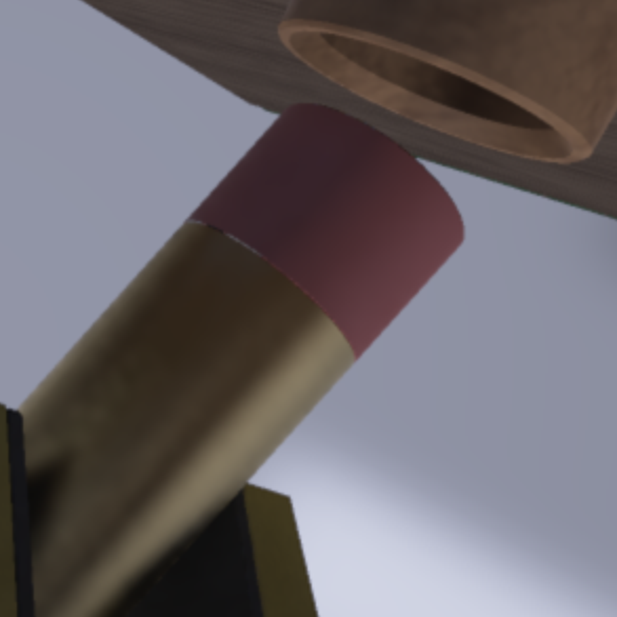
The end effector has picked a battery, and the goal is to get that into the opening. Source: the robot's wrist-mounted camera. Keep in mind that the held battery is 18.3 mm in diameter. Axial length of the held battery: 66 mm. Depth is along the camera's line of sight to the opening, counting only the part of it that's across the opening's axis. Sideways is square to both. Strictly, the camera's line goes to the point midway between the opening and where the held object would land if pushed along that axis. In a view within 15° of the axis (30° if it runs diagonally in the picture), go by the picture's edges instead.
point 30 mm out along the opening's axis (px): [248, 412]
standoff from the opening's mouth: 7.4 mm
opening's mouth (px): [423, 95]
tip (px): [372, 175]
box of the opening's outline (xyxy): [308, 40, 548, 148]
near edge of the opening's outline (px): [437, 72]
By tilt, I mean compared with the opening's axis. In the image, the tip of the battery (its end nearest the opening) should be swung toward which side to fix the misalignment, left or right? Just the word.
left
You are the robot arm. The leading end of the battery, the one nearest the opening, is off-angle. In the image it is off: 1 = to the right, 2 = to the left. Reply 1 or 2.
1
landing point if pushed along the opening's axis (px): [416, 94]
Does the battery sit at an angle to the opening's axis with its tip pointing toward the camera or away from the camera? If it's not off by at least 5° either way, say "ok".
away
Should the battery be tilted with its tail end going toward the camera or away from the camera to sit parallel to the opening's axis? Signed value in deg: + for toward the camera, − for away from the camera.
-14
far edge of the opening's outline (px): [413, 114]
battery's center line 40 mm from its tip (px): [56, 526]
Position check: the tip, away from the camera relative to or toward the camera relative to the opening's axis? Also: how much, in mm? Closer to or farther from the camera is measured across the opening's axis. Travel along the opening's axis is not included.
away, 0.5 mm
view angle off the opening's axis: 80°
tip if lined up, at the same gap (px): [378, 177]
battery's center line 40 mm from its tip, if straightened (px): [152, 574]
